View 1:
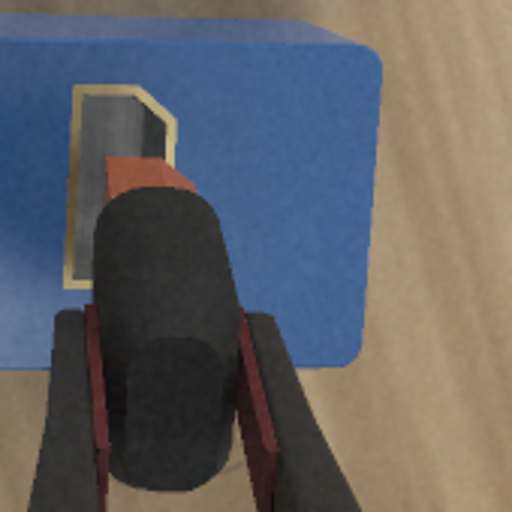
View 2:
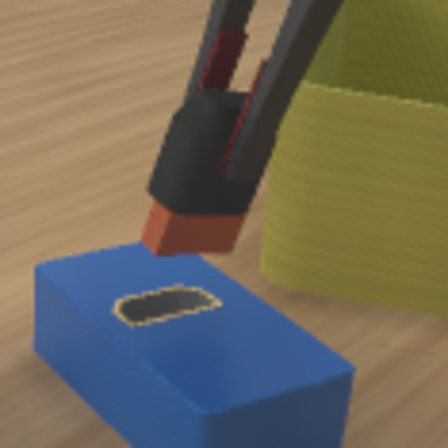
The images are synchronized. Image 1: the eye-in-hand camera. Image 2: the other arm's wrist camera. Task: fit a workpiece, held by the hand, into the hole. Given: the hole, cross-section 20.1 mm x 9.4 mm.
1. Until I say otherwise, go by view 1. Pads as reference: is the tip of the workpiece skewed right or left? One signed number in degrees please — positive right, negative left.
0
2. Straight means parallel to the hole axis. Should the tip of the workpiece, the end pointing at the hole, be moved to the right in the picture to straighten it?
No
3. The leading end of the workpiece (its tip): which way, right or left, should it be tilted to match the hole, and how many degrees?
Left, 10°
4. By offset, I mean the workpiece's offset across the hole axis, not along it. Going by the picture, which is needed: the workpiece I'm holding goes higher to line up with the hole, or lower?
higher
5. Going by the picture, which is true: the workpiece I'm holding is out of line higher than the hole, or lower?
lower
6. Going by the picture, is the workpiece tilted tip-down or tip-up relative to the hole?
tip-up
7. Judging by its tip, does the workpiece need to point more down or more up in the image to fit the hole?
down
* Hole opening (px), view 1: (120, 187)
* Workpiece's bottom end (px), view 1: (147, 247)
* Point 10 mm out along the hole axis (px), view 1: (143, 209)
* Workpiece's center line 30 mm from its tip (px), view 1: (171, 402)
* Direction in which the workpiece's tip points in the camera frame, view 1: [0.01, -0.34, 0.94]
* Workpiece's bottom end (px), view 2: (181, 243)
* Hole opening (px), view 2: (163, 304)
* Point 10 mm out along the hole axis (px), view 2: (166, 259)
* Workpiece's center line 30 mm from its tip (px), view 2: (233, 109)
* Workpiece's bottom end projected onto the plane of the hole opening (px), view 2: (177, 301)
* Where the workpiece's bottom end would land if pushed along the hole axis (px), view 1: (117, 217)
